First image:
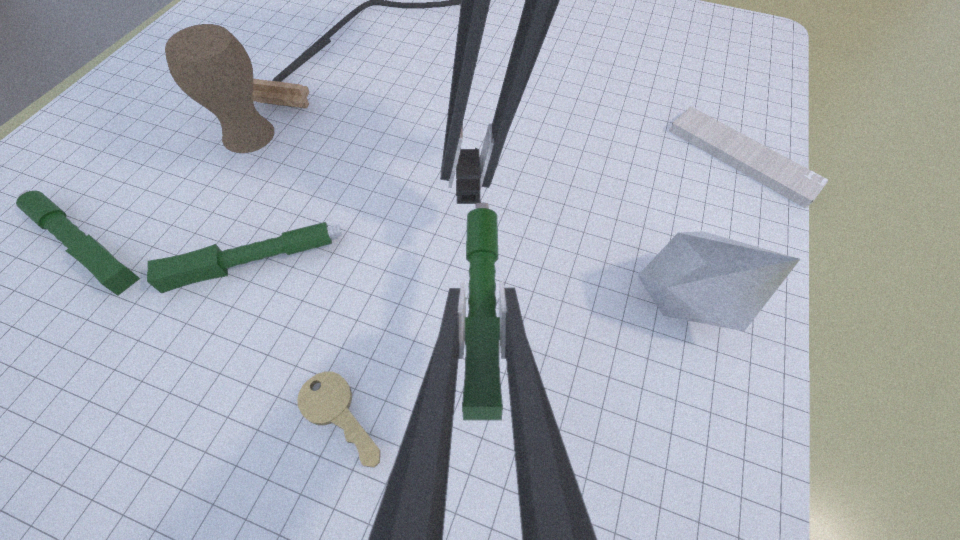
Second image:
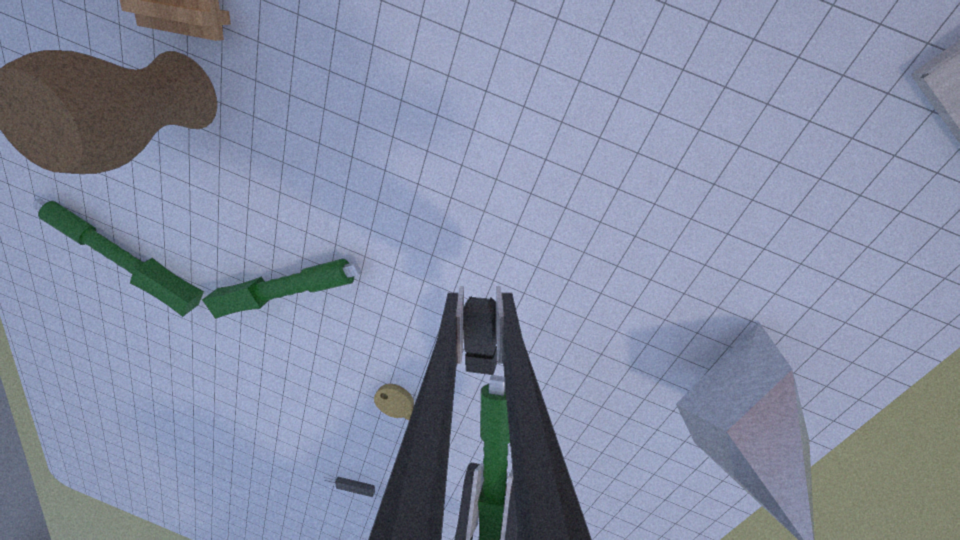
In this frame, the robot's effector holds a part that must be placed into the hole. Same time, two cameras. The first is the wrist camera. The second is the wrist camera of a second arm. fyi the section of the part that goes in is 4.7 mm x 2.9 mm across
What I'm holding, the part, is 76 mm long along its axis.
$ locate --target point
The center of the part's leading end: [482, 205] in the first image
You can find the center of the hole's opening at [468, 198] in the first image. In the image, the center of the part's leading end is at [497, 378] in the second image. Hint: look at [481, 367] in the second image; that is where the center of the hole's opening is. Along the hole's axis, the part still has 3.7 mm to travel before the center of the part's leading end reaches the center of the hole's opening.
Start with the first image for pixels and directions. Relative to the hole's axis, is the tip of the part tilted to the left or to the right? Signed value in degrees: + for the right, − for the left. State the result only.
1
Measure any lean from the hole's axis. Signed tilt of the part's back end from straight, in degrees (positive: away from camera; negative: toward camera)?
-3°
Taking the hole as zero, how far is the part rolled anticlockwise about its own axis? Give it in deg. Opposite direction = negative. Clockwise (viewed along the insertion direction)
0
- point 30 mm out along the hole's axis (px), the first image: [469, 266]
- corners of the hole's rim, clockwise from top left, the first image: [461, 195], [475, 194], [475, 201], [461, 201]
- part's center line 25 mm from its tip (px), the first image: [482, 260]
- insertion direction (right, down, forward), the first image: [-0.02, -0.83, 0.56]
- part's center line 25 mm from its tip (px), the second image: [496, 439]
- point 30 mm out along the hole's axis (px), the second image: [484, 437]
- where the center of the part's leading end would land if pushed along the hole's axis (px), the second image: [497, 368]
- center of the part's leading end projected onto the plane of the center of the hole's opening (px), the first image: [481, 198]
